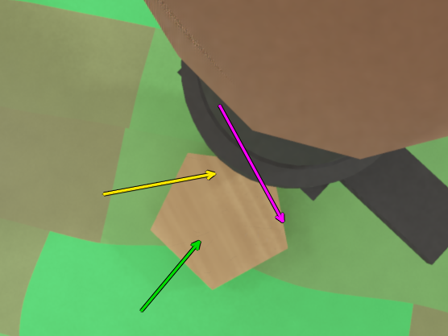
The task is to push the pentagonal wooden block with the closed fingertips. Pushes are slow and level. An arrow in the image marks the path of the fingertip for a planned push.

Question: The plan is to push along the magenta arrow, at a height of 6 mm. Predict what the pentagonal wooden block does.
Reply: It slides, and turns clockwise by about 40° (seen from above).
